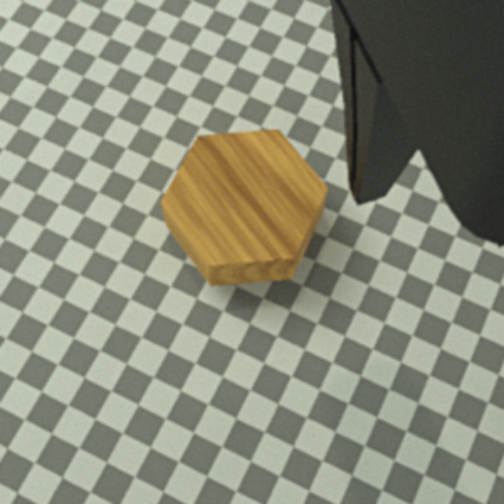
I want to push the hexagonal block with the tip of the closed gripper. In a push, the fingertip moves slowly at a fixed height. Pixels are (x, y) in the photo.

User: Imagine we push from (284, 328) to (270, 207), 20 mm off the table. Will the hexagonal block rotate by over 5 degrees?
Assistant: Yes
